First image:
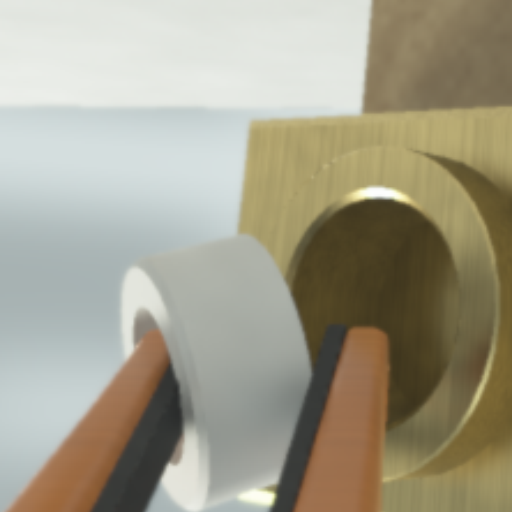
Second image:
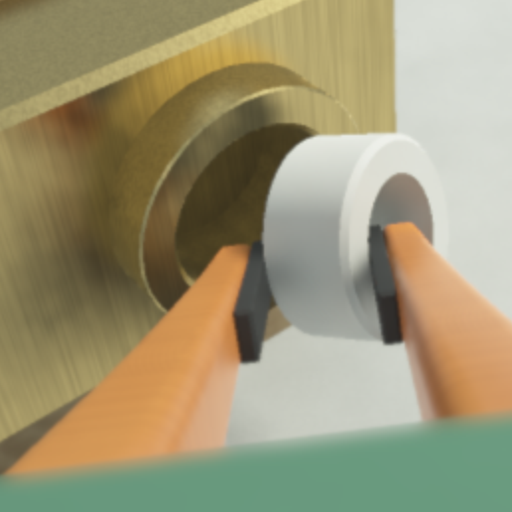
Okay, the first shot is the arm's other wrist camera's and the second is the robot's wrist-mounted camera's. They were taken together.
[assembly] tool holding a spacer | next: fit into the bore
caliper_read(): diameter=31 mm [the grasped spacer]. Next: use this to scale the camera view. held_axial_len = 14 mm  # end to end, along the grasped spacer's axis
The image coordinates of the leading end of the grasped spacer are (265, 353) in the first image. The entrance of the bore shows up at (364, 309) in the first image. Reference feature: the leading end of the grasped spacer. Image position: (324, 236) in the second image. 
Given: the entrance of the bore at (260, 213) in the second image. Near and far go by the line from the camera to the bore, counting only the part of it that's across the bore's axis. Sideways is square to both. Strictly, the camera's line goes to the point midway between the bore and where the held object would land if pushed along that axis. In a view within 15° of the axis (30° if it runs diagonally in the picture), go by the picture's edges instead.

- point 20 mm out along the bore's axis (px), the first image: (259, 303)
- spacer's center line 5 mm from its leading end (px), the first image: (228, 364)
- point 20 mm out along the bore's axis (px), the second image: (333, 274)
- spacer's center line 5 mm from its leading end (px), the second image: (351, 237)
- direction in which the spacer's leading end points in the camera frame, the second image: [-0.83, -0.04, 0.56]
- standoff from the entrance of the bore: 17.7 mm
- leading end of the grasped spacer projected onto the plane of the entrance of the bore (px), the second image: (258, 184)
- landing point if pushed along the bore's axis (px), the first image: (358, 354)
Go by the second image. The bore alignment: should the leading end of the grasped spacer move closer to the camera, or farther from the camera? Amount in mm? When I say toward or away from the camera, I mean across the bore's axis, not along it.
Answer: 5.0 mm farther
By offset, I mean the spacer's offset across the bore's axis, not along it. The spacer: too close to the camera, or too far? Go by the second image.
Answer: Too close
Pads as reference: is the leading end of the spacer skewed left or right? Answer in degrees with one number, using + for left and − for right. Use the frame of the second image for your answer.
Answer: 56
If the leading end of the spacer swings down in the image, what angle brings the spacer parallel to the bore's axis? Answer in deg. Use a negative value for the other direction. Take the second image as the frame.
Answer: -30
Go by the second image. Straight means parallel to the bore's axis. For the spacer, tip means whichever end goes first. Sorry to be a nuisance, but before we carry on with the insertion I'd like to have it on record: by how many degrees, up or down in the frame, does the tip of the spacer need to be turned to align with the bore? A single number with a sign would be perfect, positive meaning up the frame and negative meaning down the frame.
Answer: +30°
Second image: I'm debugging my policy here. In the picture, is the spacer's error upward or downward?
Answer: Upward
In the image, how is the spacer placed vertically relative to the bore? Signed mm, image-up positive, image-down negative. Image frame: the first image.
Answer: -6.1 mm
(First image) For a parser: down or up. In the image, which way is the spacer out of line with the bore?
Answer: down
